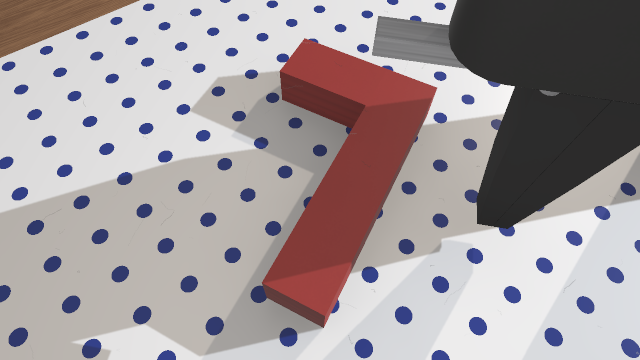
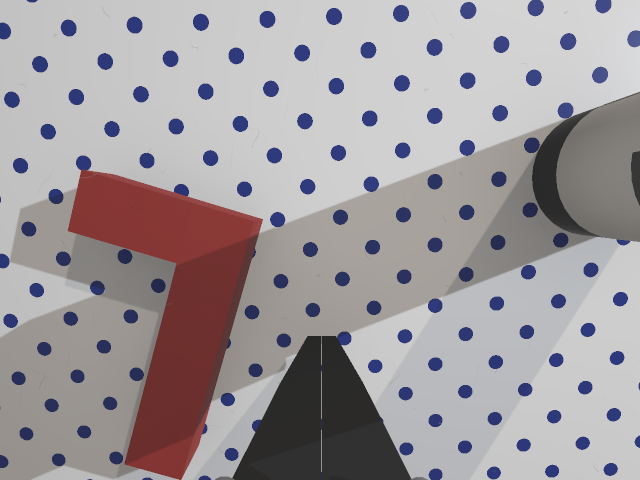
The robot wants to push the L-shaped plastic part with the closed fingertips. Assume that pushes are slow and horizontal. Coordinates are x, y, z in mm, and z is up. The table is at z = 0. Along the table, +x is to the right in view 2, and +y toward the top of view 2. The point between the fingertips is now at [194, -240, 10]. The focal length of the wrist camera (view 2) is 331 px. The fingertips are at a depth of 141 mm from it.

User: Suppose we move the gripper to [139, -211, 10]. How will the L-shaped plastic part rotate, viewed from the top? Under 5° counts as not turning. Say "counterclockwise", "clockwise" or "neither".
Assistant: counterclockwise
